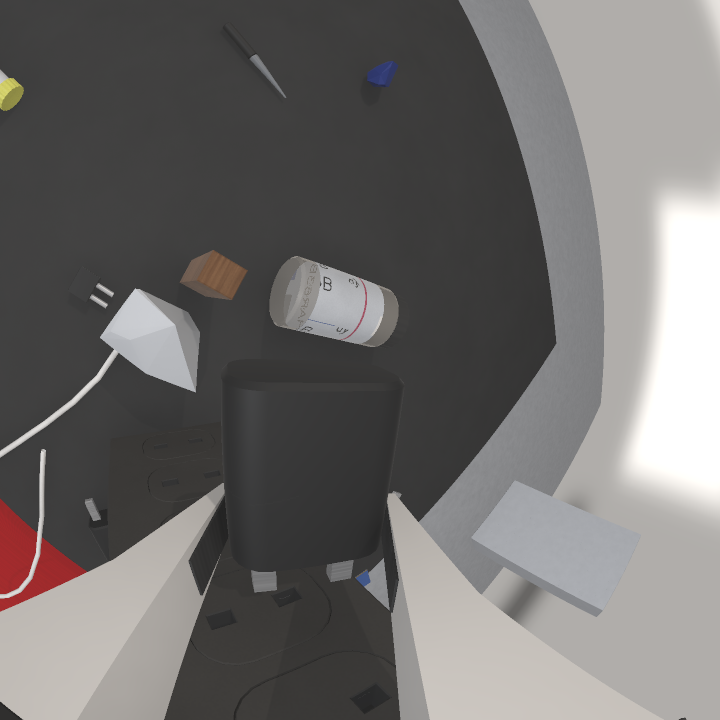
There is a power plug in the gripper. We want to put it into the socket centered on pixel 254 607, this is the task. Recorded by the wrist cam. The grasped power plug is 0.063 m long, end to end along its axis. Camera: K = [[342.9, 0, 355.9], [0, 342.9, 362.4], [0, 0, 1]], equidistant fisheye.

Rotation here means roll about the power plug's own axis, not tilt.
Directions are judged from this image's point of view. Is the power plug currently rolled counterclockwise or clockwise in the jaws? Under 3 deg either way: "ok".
counterclockwise
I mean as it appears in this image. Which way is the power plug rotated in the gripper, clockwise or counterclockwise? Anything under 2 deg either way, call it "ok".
counterclockwise
